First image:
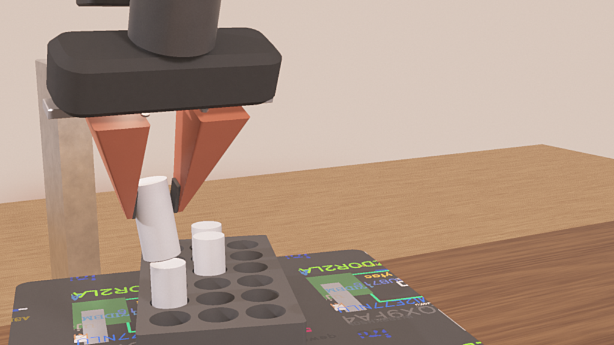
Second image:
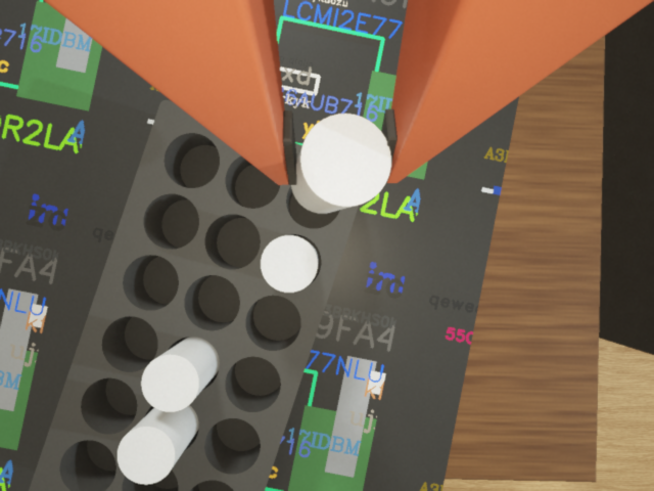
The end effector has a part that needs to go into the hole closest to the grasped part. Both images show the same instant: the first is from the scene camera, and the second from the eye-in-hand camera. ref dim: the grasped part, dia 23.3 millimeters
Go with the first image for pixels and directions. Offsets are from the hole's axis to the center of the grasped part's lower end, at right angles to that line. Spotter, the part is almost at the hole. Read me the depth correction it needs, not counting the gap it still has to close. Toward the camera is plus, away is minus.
-3.0 mm

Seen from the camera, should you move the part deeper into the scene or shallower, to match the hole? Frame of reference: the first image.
Deeper

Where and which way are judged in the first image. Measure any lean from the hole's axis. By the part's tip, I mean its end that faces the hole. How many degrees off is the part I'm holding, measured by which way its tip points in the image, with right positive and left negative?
8°

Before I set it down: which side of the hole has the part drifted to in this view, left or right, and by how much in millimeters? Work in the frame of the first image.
Left, 3.0 millimeters

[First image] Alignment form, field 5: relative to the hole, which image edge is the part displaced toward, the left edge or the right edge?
Left edge

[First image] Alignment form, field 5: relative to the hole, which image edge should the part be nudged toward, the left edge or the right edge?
Right edge
